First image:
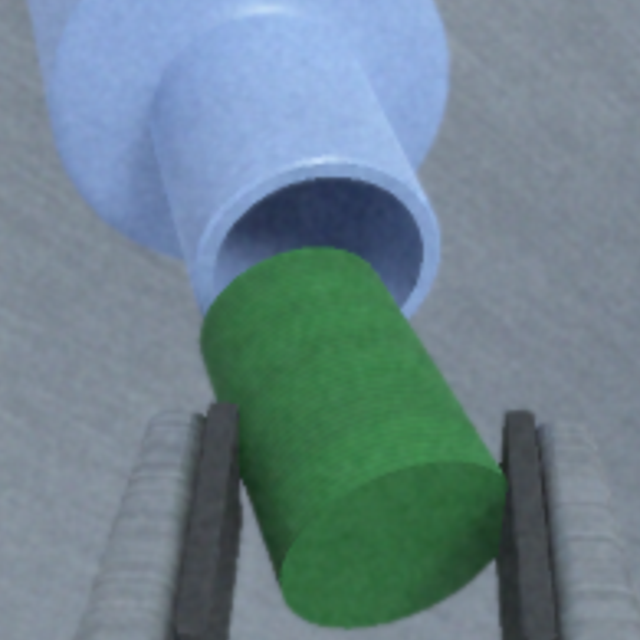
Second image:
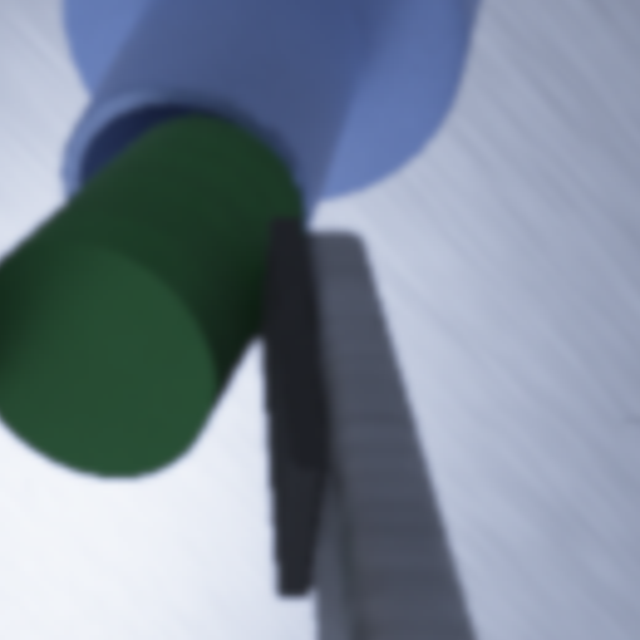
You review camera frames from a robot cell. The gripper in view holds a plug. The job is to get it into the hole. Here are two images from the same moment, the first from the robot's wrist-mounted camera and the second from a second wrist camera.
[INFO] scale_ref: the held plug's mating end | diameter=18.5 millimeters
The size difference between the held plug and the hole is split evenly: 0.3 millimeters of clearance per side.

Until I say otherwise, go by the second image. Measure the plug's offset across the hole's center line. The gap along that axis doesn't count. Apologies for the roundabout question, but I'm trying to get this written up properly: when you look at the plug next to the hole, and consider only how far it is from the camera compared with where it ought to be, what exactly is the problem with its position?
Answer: It's too close to the camera
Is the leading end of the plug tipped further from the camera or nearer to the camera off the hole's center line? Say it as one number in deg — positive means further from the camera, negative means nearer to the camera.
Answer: 5
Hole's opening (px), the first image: (319, 268)
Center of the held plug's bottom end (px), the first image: (293, 322)
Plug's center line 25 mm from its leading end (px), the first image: (395, 538)
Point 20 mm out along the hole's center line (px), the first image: (374, 411)
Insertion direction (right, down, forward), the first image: [-0.25, -0.63, 0.74]
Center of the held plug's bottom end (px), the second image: (209, 211)
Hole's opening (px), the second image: (182, 198)
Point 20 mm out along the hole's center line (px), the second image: (118, 338)
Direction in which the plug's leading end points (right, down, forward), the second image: [0.37, -0.41, 0.83]
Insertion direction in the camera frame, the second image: [0.26, -0.54, 0.80]
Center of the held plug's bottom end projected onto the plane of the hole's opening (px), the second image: (221, 183)
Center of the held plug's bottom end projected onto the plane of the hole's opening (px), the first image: (283, 293)
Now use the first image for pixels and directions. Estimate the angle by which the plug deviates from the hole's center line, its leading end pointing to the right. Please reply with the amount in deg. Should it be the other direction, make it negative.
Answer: -4
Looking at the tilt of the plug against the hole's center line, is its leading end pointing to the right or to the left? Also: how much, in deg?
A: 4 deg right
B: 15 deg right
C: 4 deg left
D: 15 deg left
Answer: C
